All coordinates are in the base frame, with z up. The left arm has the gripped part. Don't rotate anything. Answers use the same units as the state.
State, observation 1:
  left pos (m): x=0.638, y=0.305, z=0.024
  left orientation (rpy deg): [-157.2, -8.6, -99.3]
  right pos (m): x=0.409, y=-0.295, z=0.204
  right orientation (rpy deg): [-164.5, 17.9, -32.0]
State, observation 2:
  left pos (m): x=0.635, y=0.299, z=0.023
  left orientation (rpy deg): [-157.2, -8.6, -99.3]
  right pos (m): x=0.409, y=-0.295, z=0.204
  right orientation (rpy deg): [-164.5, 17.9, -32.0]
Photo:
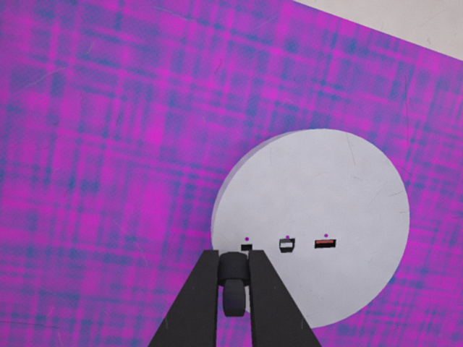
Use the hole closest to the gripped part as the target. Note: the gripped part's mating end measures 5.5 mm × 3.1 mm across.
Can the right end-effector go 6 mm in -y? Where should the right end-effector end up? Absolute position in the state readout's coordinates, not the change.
x=0.409, y=-0.301, z=0.204
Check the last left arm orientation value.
[-157.2, -8.6, -99.3]
